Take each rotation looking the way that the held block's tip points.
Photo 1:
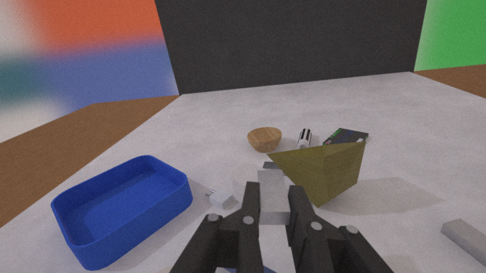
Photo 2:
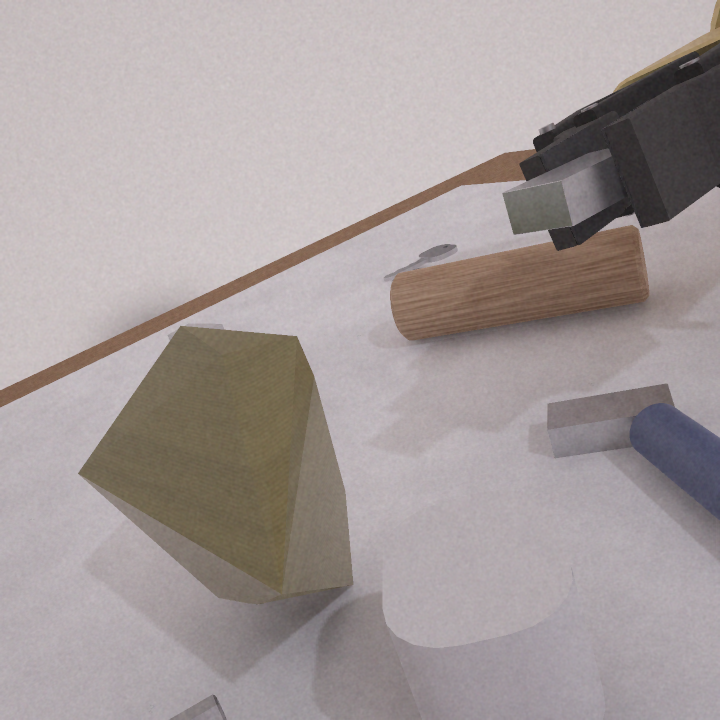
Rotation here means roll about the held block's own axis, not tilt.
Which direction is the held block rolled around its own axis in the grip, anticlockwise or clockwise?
anticlockwise
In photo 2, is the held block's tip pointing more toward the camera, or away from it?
toward
